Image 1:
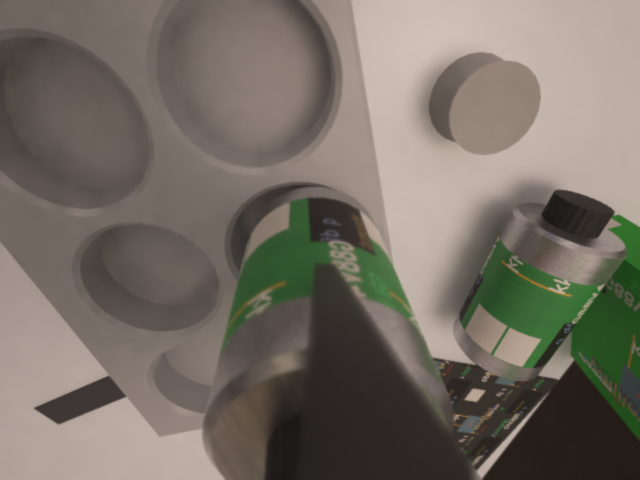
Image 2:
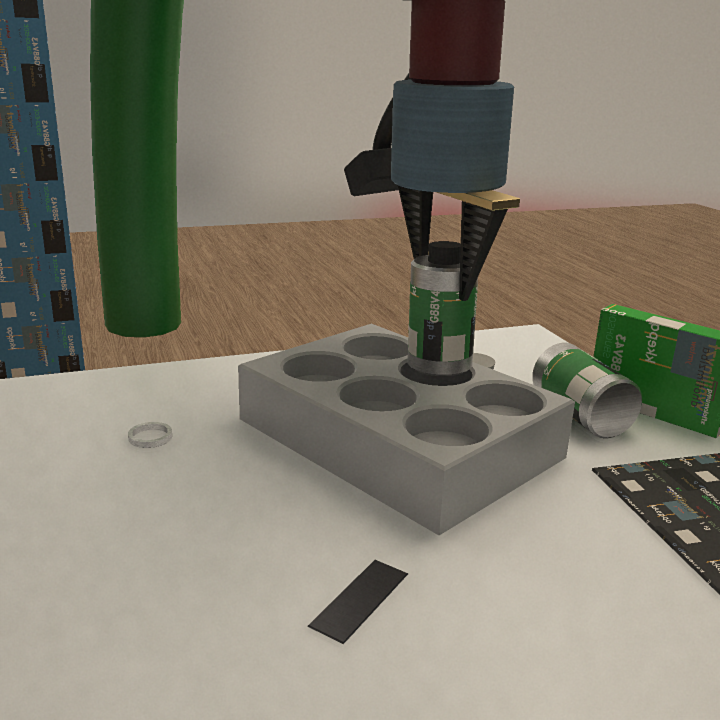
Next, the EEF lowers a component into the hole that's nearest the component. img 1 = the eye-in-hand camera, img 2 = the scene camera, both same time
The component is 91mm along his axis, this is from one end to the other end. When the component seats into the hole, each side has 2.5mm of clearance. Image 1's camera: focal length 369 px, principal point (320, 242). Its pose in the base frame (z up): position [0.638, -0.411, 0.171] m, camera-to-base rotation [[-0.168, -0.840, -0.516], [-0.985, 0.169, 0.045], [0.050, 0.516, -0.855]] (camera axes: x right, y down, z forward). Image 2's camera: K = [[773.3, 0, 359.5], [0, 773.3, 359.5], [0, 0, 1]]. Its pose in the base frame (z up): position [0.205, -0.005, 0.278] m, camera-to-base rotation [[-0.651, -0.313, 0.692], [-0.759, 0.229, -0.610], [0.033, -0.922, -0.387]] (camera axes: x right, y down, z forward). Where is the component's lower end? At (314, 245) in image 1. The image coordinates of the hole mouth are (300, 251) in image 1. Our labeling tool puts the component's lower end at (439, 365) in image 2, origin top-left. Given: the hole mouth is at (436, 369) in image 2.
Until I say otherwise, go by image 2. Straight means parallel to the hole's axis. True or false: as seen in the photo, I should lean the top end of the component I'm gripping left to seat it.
False
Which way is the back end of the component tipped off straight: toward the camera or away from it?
The back end is tipped away from the camera.
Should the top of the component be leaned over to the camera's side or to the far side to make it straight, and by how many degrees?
To the camera's side, 2 degrees.
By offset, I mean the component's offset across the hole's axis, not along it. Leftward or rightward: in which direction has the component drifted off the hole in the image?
Rightward
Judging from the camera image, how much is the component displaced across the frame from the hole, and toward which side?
2.1 mm toward the right
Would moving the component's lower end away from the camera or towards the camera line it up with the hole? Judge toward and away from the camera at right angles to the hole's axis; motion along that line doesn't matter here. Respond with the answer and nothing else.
towards
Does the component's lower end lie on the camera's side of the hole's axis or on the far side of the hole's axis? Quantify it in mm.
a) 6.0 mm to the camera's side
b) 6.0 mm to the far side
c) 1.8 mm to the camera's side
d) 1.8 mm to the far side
b
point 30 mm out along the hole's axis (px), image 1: (300, 303)
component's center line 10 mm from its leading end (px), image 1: (315, 259)
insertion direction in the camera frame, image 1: [-0.05, -0.52, 0.86]
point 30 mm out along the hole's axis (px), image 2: (439, 331)
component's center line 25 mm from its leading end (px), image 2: (441, 333)
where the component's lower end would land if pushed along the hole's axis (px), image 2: (439, 366)
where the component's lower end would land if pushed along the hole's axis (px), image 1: (314, 244)
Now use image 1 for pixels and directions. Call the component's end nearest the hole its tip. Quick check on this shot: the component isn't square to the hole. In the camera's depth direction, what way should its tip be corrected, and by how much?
Toward the camera, 3°
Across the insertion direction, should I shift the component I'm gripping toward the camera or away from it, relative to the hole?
I should shift it away from the camera.
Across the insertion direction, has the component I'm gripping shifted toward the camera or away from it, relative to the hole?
It has shifted toward the camera.
